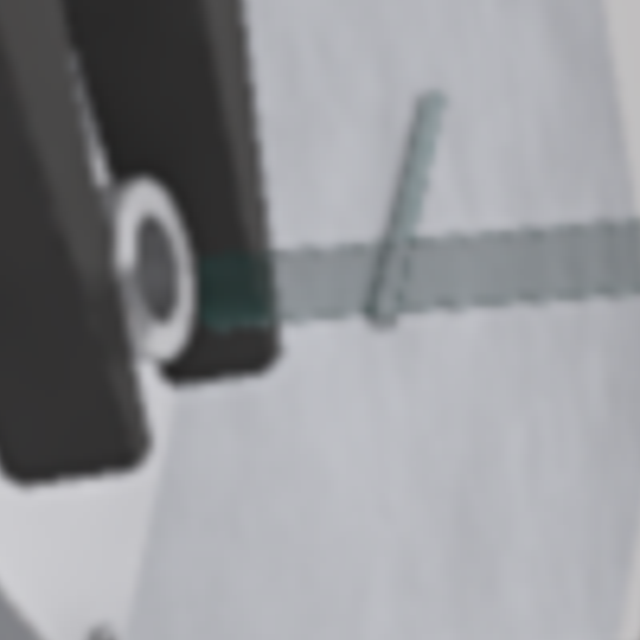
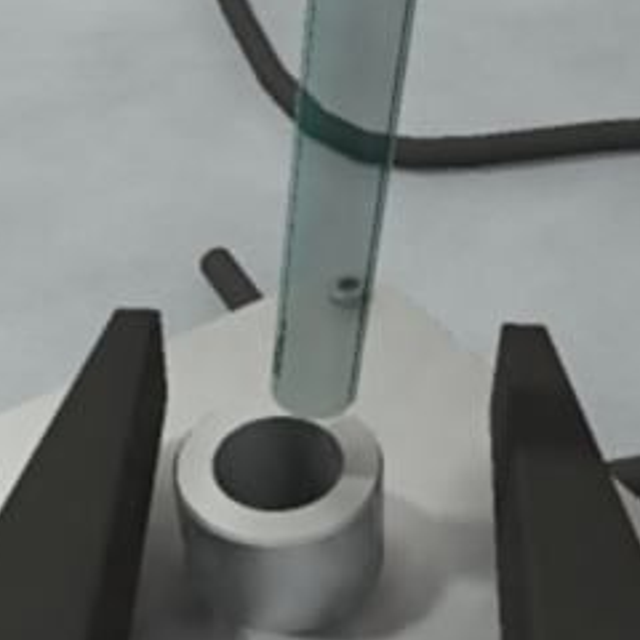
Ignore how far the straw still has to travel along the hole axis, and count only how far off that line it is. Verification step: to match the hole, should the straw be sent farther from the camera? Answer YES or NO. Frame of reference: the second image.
NO

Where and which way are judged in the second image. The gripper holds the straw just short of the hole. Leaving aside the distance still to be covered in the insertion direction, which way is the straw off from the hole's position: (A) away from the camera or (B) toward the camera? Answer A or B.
A

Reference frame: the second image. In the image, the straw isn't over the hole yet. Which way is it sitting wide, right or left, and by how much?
Right, 3.5 mm

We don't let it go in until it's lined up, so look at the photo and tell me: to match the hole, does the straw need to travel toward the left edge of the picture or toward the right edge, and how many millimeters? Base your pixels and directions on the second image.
Toward the left edge, 3.5 mm

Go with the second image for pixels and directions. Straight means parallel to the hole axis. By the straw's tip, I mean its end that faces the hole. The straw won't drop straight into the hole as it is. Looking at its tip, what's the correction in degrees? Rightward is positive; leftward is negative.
+7°

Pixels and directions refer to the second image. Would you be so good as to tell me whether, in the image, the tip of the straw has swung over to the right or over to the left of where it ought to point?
It has swung 7° over to the left.

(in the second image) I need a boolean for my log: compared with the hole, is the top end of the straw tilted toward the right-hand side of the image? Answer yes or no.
yes
